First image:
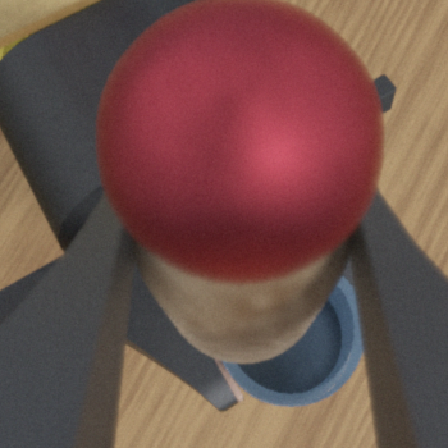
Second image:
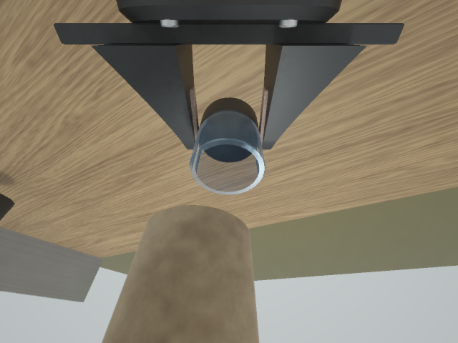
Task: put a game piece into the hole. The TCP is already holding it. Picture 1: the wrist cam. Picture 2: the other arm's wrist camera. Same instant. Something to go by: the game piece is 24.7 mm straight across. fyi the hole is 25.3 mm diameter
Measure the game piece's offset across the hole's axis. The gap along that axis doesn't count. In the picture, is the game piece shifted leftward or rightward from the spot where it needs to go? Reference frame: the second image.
It's shifted leftward.

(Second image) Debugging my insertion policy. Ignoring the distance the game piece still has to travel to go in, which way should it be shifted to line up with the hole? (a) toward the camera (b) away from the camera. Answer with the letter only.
b

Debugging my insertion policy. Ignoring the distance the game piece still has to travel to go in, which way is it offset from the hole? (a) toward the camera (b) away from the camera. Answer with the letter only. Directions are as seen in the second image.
a

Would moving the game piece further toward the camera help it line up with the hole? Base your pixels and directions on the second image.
No
